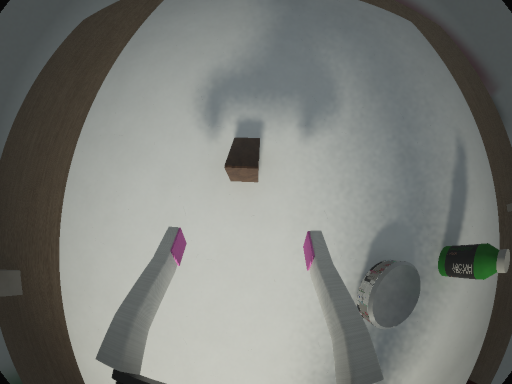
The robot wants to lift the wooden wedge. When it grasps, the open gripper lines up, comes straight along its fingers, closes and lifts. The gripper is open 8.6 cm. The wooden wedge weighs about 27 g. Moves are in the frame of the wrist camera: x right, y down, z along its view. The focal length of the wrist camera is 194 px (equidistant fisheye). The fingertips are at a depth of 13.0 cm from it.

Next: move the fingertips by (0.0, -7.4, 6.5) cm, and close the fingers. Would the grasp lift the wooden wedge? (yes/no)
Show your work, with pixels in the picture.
Open fingertips: (206, 151) and (289, 151)
Their height above the table: 3.5 cm
Way in: clear.
The fingers overlap it by 2.5 cm from their tips.
Width at the pads: 3.2 cm
Once gripped, the pads press on it head-on.
Weight: about 27 g
Center of mass: (244, 160)
The pads can hold that.
Answer: yes
